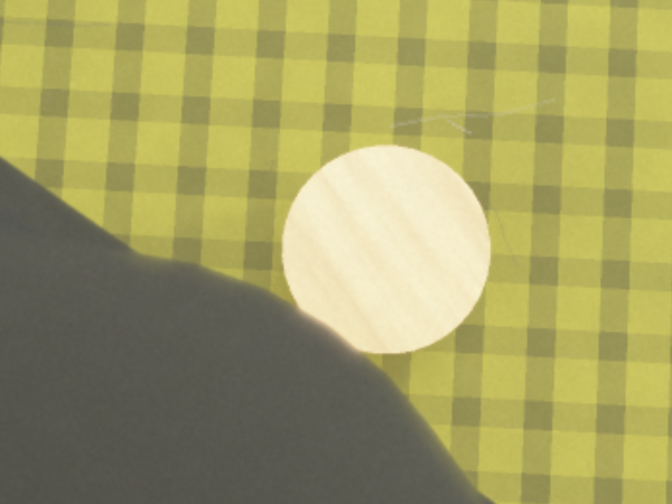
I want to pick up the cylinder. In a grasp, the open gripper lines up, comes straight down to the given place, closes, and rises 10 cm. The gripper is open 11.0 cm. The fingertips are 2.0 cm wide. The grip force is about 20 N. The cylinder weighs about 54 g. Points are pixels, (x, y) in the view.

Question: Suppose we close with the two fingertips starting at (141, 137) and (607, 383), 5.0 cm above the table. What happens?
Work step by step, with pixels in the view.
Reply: Way in: clear.
The fingers overlap it by 2.3 cm from their tips.
Width at the pads: 3.8 cm
Once gripped, the pads press on it head-on.
Weight: about 54 g
Center of mass: (379, 254), 0.2 cm horizontally from the middle of where it's gripped
The pads can hold that.
Answer: It's held firmly, and lifts cleanly.
